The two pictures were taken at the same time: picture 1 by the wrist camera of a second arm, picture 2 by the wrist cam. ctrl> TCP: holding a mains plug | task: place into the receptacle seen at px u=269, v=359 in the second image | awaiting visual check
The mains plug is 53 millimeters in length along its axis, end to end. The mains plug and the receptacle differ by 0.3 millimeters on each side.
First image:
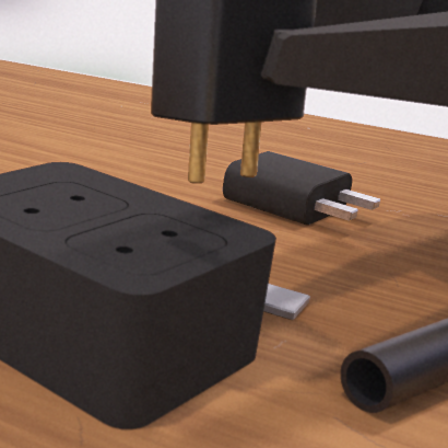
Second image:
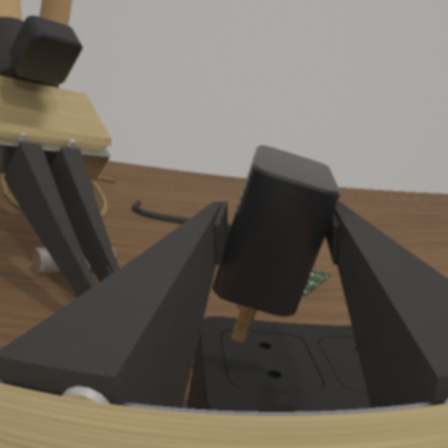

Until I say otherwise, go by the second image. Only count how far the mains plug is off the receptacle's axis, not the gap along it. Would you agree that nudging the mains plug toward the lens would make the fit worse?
Yes
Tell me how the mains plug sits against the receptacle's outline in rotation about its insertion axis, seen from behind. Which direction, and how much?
Clockwise, 10 degrees
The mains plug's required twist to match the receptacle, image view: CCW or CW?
CCW
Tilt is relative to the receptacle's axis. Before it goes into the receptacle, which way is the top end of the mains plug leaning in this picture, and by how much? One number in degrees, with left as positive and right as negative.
-7°
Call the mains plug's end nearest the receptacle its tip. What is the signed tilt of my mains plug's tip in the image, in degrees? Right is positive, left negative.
-7°
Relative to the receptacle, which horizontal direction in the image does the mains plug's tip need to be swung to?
Right
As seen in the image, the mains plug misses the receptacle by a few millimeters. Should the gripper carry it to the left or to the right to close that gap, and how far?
To the right, 11.6 mm
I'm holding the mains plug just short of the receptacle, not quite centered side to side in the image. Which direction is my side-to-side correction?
Rightward.
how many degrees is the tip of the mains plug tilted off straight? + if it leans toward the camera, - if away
-2°
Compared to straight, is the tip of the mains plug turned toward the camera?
No
